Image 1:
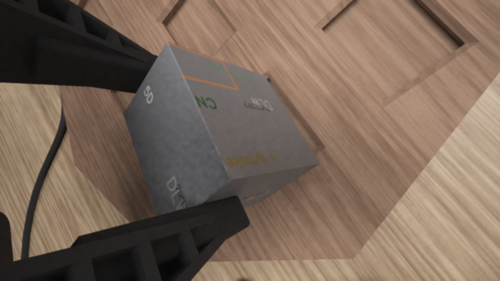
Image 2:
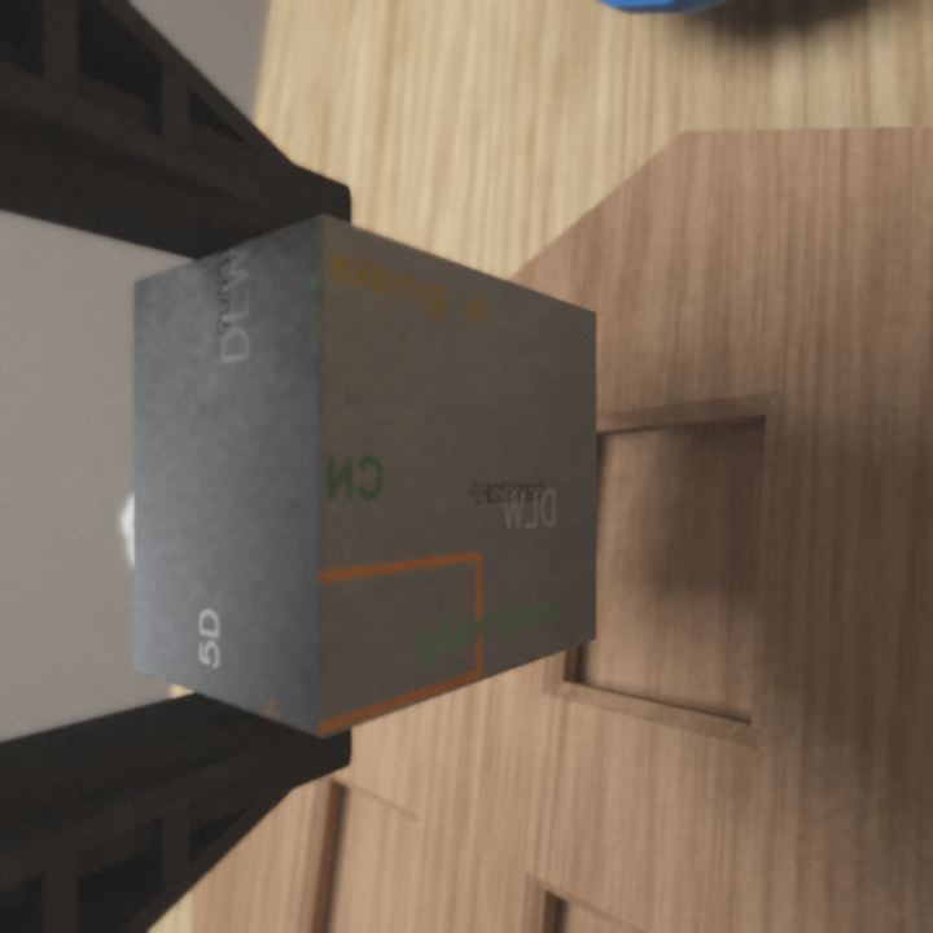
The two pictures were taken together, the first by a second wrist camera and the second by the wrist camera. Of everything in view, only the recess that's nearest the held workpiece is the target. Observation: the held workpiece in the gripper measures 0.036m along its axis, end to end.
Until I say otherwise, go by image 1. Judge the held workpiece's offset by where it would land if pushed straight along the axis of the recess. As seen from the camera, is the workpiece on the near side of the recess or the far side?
near

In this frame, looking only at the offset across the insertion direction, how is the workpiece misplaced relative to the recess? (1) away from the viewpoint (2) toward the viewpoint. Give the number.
2

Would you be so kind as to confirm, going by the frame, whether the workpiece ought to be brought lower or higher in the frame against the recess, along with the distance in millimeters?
Higher, 3 mm

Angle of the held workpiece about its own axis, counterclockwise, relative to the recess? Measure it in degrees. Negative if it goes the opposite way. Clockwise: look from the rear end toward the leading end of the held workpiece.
-1

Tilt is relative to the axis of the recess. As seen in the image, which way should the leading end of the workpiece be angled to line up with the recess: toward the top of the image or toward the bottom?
top

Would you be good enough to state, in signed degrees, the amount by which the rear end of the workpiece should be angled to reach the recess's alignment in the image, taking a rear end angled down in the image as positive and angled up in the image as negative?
+4°

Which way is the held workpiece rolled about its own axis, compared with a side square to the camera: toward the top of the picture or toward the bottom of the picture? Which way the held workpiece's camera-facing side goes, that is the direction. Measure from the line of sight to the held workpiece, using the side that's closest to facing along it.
Up

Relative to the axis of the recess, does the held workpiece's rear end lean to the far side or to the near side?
Far side

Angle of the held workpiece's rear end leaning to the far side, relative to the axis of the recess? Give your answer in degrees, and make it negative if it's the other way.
13
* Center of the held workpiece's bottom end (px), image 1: (262, 139)
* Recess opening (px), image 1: (266, 130)
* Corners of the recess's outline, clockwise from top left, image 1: (222, 117), (266, 76), (318, 146), (266, 183)
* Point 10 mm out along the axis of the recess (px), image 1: (257, 131)
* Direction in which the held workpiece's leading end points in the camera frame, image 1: [0.63, 0.00, 0.78]
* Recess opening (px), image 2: (647, 557)
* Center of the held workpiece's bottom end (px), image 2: (500, 476)
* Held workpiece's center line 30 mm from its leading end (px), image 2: (281, 476)
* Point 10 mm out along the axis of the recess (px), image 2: (599, 549)
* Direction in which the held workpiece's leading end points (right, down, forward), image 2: [0.63, 0.00, 0.78]
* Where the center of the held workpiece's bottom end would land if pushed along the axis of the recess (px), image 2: (620, 505)
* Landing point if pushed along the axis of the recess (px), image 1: (284, 136)

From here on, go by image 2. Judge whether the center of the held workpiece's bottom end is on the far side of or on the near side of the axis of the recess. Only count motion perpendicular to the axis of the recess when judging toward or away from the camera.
Far side
